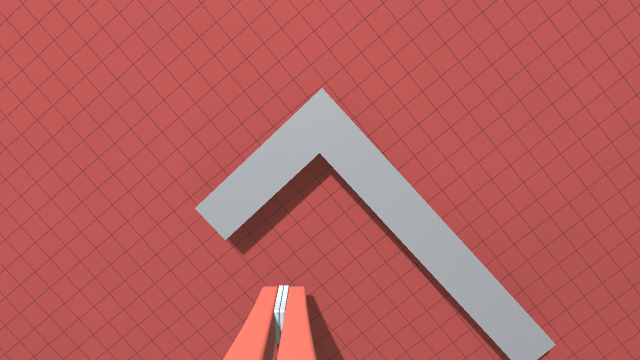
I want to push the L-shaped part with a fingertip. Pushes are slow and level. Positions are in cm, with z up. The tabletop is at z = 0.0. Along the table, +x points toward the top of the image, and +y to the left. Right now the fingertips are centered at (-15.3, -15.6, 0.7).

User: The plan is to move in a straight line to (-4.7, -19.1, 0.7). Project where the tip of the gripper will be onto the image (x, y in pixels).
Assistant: (371, 39)

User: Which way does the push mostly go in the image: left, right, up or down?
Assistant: up

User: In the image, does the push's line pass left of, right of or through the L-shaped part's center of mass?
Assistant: Left of it

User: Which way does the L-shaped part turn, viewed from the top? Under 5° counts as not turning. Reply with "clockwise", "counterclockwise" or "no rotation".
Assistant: clockwise

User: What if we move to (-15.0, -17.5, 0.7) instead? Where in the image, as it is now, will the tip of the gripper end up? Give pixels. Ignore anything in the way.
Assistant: (329, 293)

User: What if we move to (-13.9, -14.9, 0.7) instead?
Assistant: (267, 269)

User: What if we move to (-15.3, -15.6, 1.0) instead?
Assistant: (283, 303)
